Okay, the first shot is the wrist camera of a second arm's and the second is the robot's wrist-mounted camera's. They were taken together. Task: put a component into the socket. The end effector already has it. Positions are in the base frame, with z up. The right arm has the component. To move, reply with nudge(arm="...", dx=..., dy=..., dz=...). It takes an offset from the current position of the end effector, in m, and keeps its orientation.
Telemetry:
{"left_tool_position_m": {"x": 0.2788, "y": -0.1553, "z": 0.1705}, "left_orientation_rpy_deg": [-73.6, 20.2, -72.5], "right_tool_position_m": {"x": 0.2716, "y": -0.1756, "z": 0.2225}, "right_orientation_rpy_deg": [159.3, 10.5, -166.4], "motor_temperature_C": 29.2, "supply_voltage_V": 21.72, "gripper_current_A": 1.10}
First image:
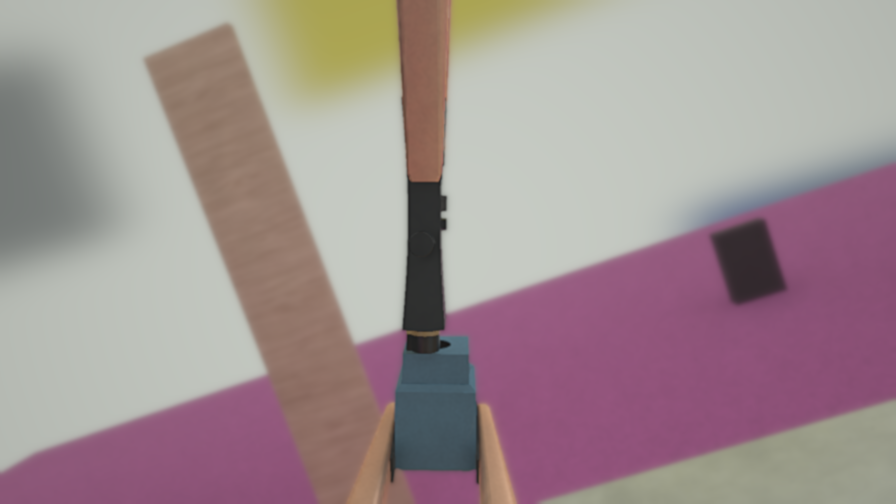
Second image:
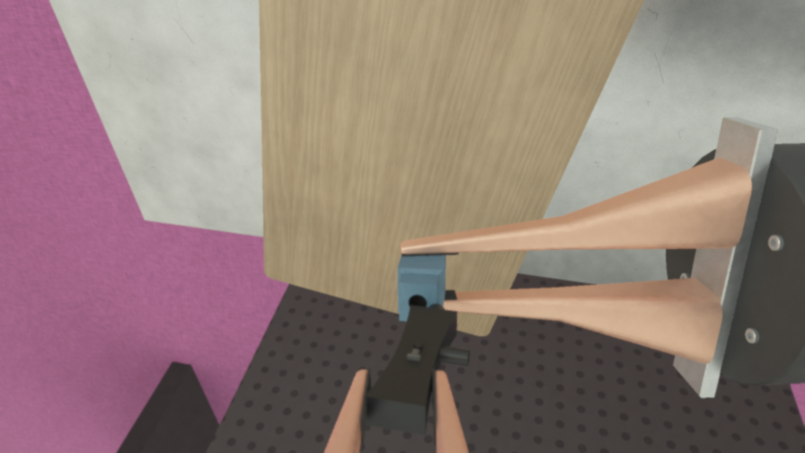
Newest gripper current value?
1.10 A
